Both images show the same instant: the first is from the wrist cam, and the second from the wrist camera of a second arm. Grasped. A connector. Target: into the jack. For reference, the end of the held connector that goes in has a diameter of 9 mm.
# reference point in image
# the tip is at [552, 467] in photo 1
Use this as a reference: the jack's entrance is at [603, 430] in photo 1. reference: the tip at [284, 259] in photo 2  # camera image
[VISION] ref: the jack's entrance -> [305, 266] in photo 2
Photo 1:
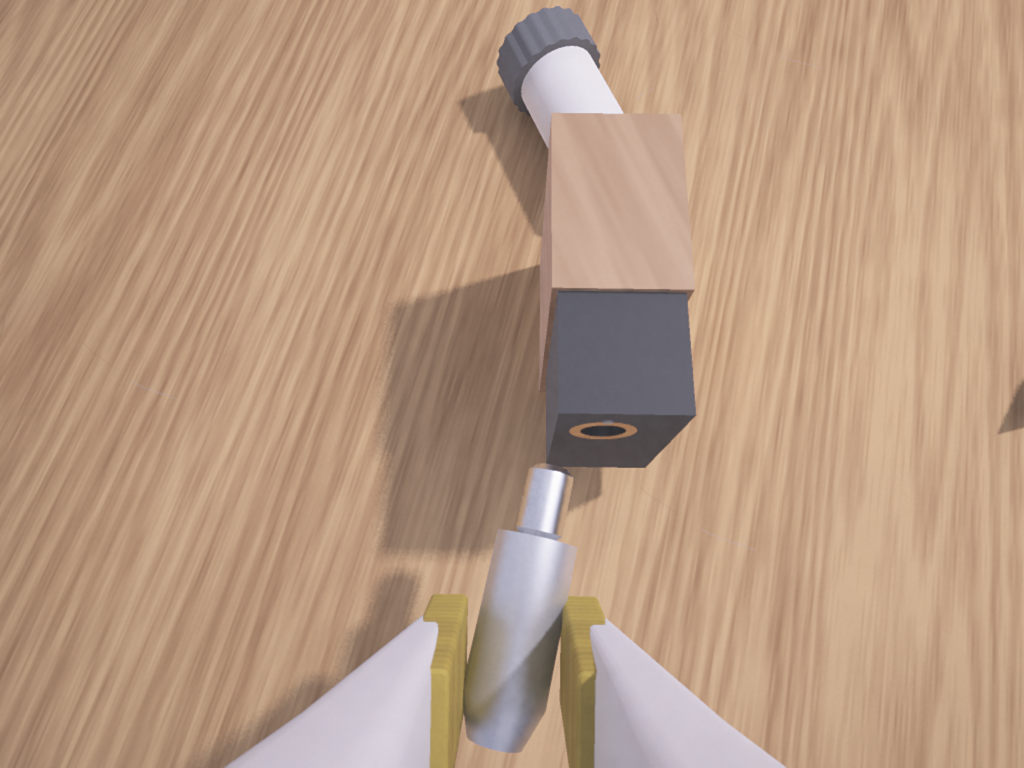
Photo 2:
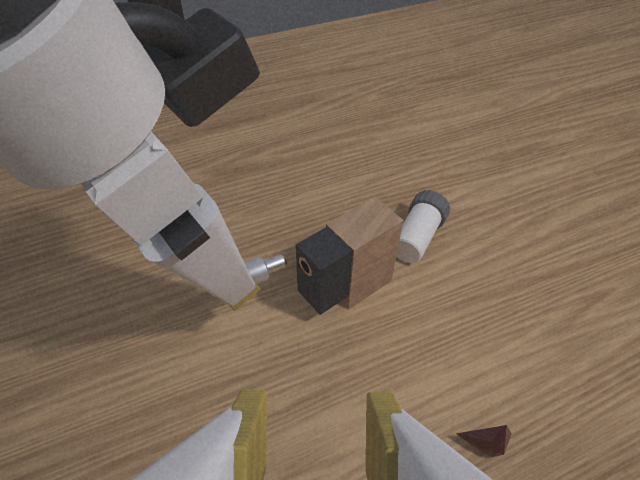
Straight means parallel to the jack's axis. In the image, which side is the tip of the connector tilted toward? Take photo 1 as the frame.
Right
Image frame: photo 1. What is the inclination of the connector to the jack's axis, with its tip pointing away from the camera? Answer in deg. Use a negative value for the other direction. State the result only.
-0.7
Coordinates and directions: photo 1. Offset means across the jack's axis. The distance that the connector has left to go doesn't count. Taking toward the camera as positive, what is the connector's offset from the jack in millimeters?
3.6 mm
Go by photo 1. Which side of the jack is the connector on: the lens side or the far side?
the lens side
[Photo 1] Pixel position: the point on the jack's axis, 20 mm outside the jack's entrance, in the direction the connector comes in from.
[605, 531]
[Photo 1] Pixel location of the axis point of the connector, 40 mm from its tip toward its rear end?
[506, 684]
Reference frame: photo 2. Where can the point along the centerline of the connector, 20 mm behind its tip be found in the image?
[255, 271]
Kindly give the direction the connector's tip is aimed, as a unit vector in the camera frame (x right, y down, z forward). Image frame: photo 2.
[0.90, -0.34, 0.26]
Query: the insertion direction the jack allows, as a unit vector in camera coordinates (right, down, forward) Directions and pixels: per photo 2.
[0.79, -0.45, 0.41]
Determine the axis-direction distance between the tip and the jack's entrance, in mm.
8.3 mm
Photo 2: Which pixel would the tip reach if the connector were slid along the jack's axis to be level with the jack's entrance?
[295, 253]
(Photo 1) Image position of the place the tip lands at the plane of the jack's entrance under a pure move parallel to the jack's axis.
[552, 426]
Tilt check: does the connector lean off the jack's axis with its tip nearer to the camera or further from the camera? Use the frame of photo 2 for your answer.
Nearer
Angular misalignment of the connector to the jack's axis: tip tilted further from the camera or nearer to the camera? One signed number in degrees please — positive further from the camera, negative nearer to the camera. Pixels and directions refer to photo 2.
-8.1
